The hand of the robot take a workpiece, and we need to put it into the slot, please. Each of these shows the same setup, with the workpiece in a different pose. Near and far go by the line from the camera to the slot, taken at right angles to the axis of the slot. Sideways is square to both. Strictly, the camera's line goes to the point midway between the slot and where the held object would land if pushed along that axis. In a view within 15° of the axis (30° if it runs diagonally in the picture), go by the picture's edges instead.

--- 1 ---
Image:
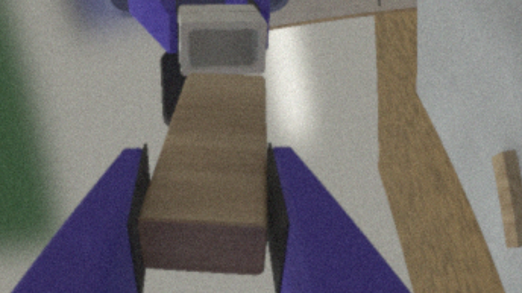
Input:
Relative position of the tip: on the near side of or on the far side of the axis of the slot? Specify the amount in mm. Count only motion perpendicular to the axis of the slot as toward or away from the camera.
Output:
2.4 mm to the far side

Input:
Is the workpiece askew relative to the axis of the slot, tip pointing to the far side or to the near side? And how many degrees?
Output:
3° to the far side

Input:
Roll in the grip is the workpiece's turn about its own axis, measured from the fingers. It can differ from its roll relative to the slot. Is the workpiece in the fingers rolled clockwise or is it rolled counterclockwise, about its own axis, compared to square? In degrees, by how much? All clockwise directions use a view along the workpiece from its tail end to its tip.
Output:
0°

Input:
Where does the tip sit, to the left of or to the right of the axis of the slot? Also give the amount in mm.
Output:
3.2 mm left

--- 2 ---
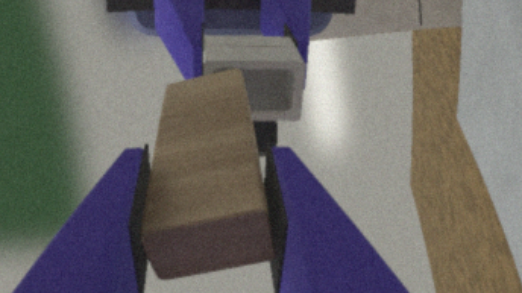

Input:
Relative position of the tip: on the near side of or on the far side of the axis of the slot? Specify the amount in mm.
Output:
1.4 mm to the near side

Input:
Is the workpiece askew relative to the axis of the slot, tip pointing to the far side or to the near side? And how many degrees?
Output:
0°

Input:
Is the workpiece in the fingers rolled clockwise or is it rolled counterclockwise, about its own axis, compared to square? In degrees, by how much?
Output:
14° counterclockwise

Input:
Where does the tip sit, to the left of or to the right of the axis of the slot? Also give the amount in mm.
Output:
12.2 mm left

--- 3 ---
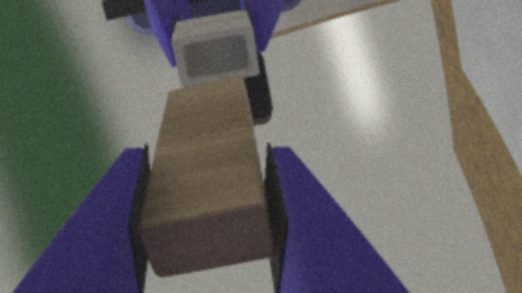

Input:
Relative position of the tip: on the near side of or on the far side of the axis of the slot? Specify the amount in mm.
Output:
0.3 mm to the far side

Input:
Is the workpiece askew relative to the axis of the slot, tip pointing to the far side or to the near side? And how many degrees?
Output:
3° to the far side

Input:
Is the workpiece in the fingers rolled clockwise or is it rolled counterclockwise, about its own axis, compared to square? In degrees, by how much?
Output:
14° counterclockwise

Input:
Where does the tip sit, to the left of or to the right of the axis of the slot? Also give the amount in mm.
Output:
2.4 mm left

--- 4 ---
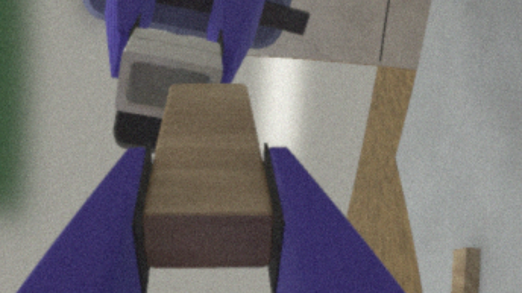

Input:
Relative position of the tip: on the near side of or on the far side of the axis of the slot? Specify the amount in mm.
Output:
1.8 mm to the far side

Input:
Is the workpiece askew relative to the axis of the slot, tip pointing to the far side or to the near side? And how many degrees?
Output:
3° to the far side

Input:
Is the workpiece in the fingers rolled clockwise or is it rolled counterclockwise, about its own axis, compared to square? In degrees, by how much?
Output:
0°

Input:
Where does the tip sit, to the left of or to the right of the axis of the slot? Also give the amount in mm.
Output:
11.1 mm right

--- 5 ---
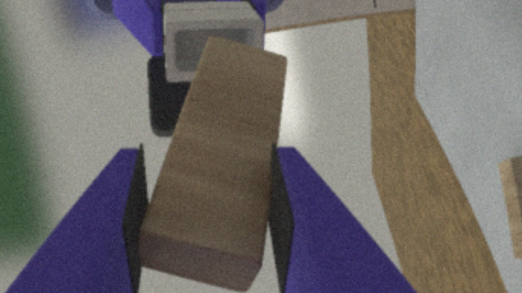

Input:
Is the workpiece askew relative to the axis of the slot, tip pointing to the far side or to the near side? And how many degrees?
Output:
7° to the near side

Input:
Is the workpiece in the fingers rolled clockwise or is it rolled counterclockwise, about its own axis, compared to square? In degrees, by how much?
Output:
11° clockwise

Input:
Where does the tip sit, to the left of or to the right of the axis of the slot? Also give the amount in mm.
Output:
5.8 mm right

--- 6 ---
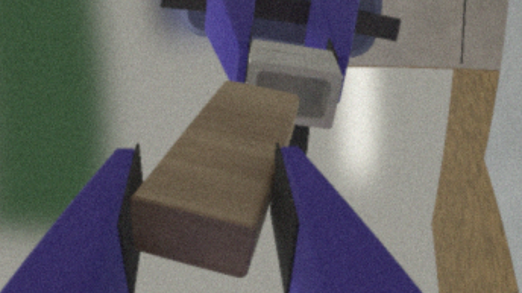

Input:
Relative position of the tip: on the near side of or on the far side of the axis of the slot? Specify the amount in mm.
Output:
1.7 mm to the near side

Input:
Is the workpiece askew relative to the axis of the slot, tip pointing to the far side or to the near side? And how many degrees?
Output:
3° to the far side

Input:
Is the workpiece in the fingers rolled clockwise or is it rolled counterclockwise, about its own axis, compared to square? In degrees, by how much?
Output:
6° clockwise

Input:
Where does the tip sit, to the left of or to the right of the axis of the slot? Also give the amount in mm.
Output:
9.0 mm left

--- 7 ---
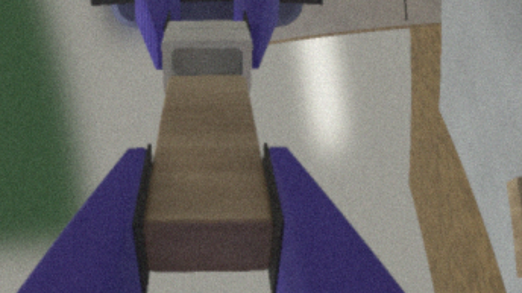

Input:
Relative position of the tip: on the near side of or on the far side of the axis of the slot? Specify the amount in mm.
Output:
0.0 mm

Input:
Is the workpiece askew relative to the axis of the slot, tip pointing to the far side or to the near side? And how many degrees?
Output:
0°

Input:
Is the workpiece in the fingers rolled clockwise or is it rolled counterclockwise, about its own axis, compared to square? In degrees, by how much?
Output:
0°

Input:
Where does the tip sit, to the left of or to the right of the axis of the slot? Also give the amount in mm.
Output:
0.0 mm

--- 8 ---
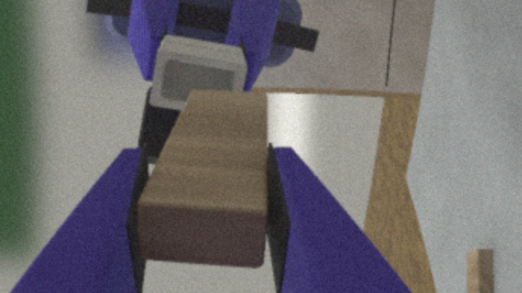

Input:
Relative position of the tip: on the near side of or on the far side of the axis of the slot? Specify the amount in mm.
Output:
2.1 mm to the far side

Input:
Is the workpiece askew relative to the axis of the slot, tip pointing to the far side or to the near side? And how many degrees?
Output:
1° to the far side

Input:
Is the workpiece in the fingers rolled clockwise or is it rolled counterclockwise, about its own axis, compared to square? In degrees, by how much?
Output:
1° clockwise

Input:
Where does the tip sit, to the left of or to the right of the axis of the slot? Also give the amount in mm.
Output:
8.4 mm right
